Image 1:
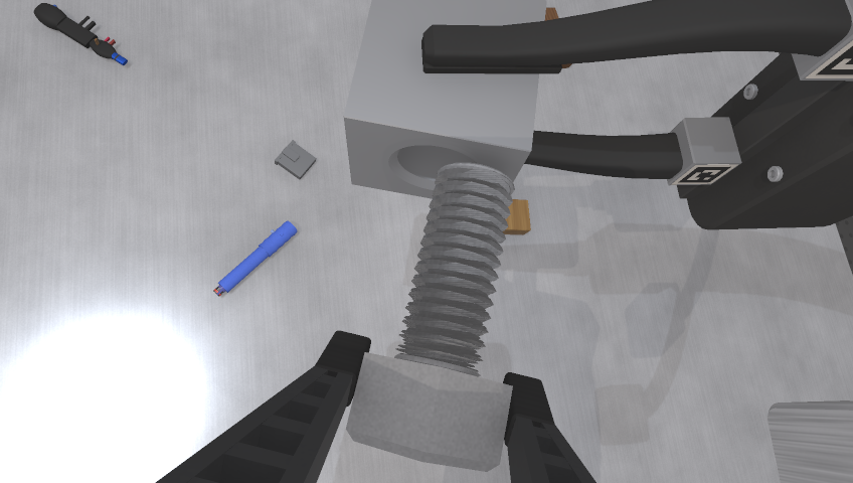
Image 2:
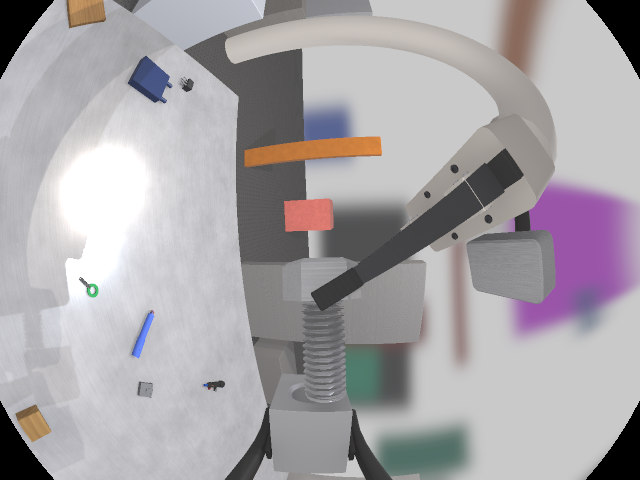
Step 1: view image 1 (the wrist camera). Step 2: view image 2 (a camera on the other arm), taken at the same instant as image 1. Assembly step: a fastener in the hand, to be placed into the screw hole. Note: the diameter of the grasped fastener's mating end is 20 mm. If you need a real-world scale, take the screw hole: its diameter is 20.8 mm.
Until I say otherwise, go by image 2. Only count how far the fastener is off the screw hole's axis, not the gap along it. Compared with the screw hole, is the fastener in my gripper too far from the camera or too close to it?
It's too close to the camera.
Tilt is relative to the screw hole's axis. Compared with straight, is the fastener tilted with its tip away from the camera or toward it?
It's tilted with its tip toward the camera.
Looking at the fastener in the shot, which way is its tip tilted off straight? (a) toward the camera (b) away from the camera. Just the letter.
a
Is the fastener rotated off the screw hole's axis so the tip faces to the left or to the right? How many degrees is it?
3.3° right
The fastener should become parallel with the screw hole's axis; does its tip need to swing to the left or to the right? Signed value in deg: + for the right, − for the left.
-3.3
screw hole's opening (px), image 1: [435, 170]
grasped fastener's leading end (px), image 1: [475, 179]
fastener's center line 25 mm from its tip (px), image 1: [455, 276]
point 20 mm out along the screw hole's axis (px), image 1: [423, 241]
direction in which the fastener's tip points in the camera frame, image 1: [0.22, -0.94, 0.28]
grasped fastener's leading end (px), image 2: [325, 394]
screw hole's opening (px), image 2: [311, 391]
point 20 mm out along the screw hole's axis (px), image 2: [312, 357]
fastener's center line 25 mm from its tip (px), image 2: [324, 346]
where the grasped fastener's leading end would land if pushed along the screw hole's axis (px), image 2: [325, 400]
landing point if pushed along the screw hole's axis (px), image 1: [477, 165]
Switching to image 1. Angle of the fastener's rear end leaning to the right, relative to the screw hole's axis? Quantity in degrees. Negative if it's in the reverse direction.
-3.4
